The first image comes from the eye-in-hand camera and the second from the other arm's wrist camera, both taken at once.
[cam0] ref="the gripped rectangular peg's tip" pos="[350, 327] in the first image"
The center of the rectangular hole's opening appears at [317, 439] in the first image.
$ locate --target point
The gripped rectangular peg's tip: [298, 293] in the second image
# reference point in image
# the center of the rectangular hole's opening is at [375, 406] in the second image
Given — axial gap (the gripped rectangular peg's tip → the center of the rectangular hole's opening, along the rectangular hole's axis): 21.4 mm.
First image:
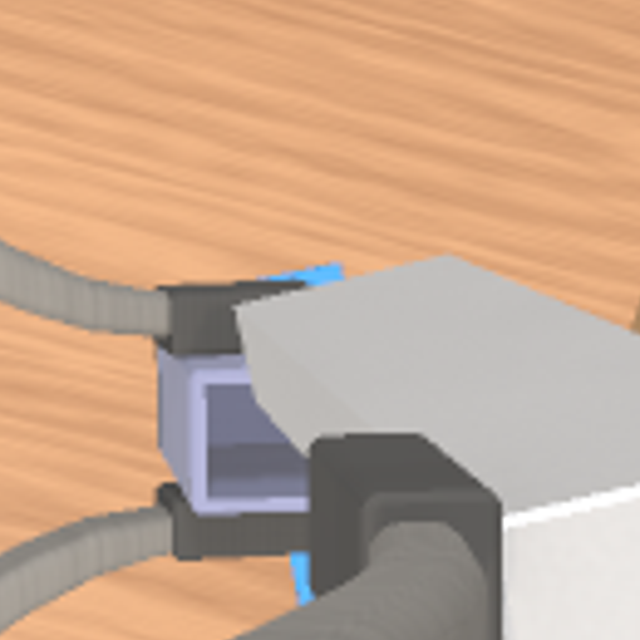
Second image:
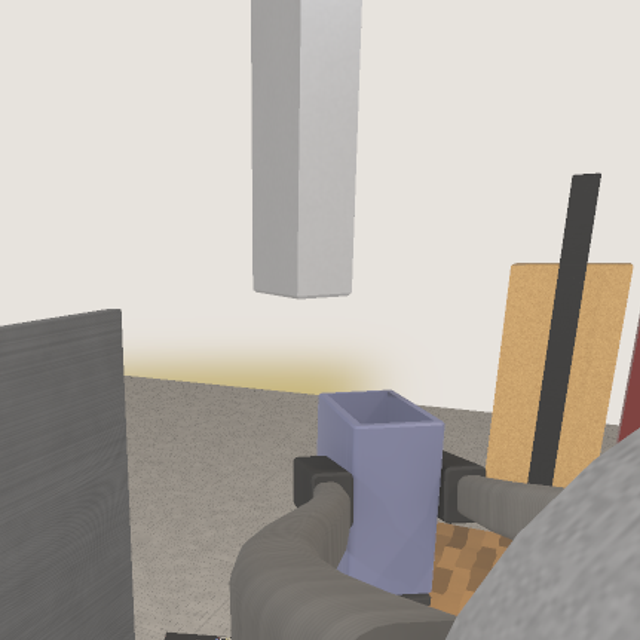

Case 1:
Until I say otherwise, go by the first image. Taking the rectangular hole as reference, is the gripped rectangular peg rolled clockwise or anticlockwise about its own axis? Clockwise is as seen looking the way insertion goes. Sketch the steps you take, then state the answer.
Across its leading end, its midline runs from [249, 351] to [452, 303]
Matched to the rectangular hole, that would run from [246, 330] to [454, 324]
So it's rolled about 12° anticlockwise
Answer: Anticlockwise

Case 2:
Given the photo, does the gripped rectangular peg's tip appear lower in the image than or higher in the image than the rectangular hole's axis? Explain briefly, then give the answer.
Leading end at [350, 327], rectangular hole at [317, 439]
Gap along the axis ≈ 21.4 mm
Pushed straight in, it lands at [311, 300]
Its miss has a component of 138.8 px toward the top of the picture
Scale that way ≈ 9.32 px/mm
Offset = 138.8 / 9.32 = 14.9 mm
Answer: Higher
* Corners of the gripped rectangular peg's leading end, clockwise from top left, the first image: [239, 308], [443, 259], [461, 346], [259, 394]
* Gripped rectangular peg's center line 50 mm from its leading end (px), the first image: [480, 417]
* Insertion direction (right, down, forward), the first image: [0.03, -0.14, 0.99]
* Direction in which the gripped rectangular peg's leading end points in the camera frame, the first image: [0.03, -0.14, 0.99]
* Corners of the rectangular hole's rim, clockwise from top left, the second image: [326, 394], [387, 391], [434, 420], [361, 424]
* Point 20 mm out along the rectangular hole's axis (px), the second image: [380, 297]
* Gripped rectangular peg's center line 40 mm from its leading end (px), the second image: [301, 39]
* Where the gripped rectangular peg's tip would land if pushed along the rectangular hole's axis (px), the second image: [297, 410]

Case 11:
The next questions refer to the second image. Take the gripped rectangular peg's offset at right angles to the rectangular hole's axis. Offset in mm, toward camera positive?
4.4 mm
